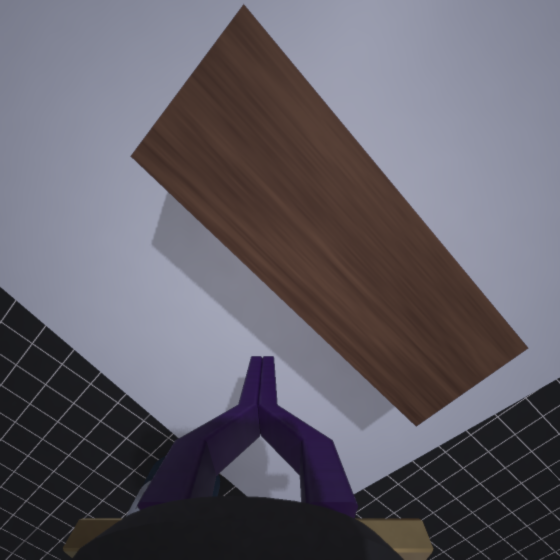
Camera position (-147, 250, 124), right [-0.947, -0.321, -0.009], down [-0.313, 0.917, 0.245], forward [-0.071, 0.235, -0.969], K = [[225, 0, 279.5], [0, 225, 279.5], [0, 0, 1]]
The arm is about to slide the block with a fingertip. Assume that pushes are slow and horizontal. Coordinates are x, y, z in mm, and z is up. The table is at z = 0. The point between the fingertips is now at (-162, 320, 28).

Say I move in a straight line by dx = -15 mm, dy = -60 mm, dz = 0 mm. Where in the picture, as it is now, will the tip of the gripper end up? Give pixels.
(337, 269)

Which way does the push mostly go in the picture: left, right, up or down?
up

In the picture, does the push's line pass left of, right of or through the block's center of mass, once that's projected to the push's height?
Through it

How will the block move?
It slides along with almost no turn.
